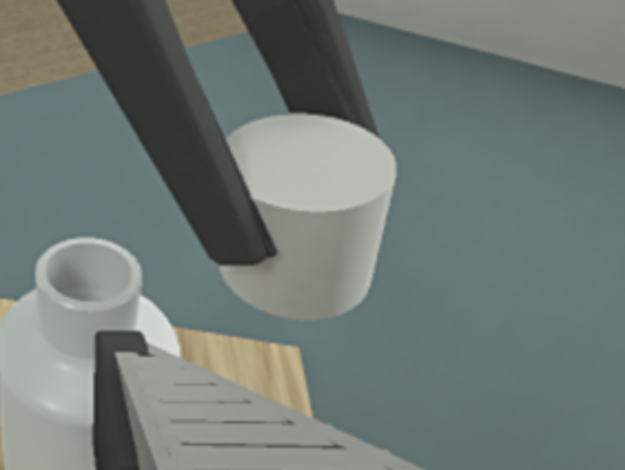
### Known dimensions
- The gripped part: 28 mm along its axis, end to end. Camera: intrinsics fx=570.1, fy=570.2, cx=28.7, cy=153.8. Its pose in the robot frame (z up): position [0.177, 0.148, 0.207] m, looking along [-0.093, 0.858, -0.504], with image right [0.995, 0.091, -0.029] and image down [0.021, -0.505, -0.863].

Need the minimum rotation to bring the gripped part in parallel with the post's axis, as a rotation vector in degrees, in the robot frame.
[-6, 8, 0]
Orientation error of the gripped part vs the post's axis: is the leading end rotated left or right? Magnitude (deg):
Right, 7°
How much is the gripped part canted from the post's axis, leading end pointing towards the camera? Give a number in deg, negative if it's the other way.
-8
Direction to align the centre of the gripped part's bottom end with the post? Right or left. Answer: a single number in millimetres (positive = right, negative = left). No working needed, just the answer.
-42.6
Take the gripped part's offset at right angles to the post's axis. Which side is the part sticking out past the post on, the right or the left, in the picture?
right
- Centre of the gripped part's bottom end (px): [290, 264]
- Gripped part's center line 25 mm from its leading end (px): [301, 171]
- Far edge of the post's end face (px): [99, 239]
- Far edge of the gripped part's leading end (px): [287, 217]
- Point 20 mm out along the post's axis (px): [90, 200]
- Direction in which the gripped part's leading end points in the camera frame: [0.18, 0.80, 0.57]
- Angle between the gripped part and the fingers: 38°
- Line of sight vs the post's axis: 48°
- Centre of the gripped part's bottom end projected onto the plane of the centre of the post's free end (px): [282, 294]
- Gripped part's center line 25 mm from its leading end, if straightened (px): [317, 163]
